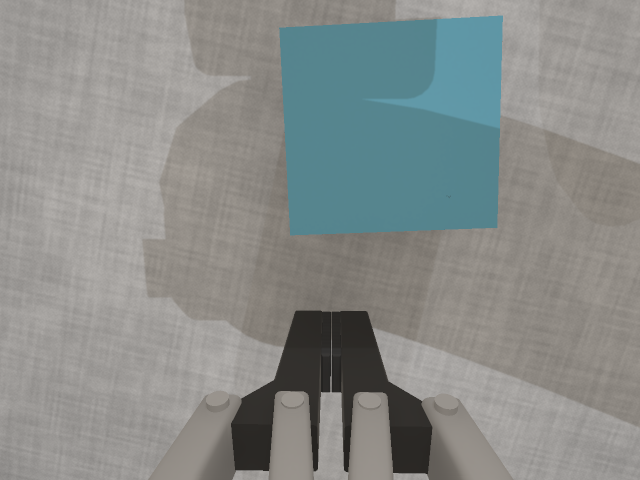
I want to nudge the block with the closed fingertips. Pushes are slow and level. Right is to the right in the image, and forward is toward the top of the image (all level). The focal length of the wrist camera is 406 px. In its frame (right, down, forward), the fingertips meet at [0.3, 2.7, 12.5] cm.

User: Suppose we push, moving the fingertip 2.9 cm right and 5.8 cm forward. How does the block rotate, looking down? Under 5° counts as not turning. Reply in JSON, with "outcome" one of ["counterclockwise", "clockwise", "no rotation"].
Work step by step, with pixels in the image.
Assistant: The push goes from [331, 327] to [434, 132].
In the image, it goes mostly up.
The center of mass is at [380, 139]. Projected to the push's height, it's at [374, 143].
The push's line passes right of the center of mass.
Pushing up, right of the center of mass, turns it counterclockwise.
Answer: {"outcome": "counterclockwise"}

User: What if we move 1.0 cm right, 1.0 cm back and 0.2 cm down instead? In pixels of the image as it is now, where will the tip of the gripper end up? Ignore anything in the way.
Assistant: [363, 356]
